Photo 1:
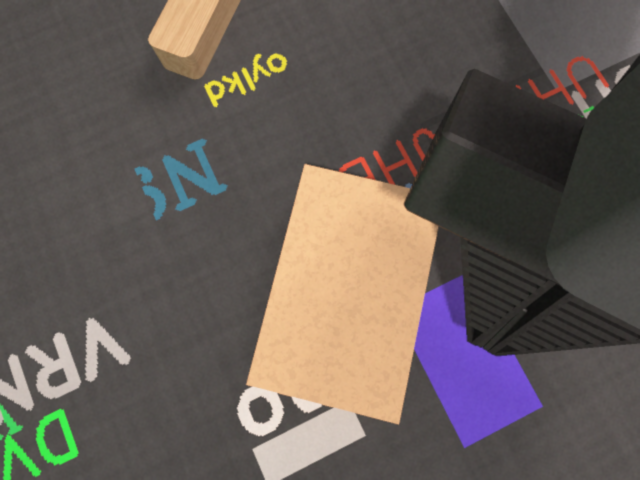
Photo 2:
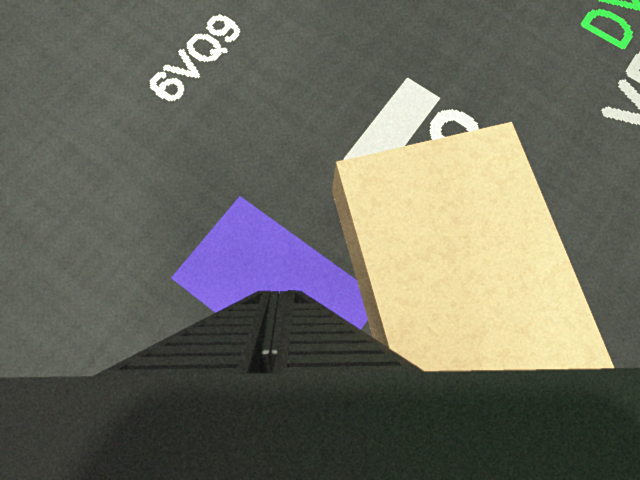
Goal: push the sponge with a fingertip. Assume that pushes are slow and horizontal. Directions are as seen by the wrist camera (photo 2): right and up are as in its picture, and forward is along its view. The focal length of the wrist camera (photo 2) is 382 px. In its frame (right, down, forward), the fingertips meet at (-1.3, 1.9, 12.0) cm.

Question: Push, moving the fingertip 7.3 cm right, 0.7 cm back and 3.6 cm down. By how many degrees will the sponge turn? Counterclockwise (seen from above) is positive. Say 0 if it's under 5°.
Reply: 33
